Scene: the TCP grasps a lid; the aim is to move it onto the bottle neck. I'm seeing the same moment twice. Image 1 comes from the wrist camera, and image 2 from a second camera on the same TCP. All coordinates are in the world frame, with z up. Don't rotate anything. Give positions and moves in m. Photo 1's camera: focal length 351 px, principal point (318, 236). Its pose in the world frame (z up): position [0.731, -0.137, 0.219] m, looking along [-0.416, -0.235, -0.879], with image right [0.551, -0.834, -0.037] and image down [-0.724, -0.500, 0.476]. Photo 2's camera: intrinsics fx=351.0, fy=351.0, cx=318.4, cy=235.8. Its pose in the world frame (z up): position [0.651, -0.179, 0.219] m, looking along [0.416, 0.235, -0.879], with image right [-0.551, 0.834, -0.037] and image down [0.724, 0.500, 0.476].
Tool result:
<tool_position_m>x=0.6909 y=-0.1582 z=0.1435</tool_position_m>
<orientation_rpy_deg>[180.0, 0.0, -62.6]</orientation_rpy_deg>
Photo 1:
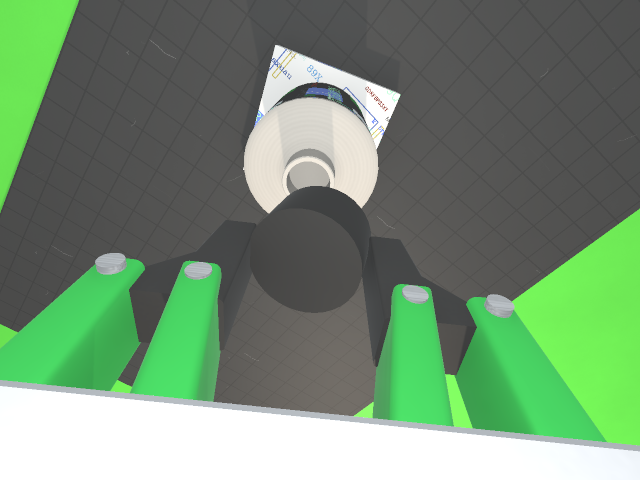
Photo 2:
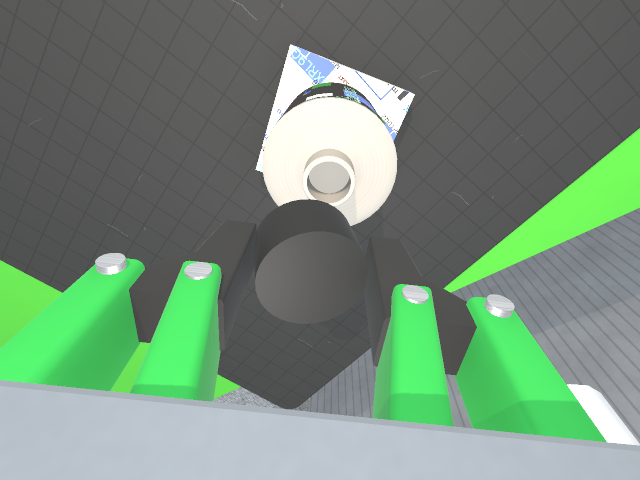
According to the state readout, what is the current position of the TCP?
x=0.6909 y=-0.1582 z=0.1435

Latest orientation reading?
[180.0, 0.0, -62.6]
